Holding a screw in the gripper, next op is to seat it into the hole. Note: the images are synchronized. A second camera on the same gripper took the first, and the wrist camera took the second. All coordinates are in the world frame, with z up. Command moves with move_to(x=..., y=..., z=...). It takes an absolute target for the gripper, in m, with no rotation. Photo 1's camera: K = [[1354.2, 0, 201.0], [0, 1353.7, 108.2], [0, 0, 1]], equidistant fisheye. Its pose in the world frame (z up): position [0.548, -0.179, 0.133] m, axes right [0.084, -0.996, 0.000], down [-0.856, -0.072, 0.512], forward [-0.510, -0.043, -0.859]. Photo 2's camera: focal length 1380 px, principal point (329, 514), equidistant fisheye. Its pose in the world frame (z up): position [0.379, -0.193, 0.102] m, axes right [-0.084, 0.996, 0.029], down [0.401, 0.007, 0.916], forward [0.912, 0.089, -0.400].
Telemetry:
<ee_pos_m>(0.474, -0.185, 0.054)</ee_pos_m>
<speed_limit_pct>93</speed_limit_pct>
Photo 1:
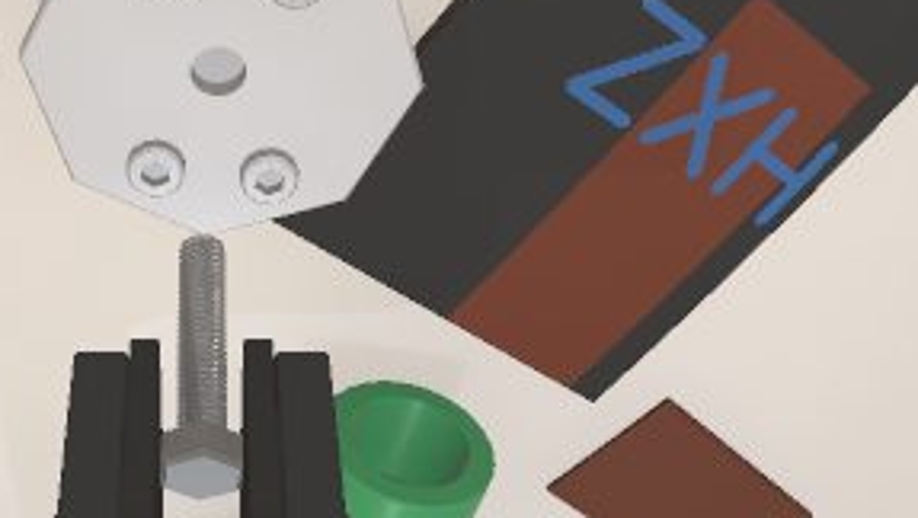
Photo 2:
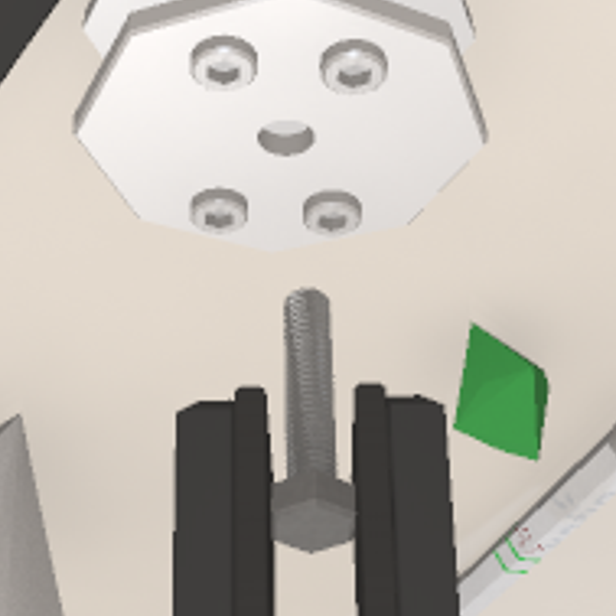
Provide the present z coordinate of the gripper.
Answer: 0.054 m
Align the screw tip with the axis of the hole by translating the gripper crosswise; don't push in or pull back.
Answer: move_to(x=0.479, y=-0.186, z=0.054)
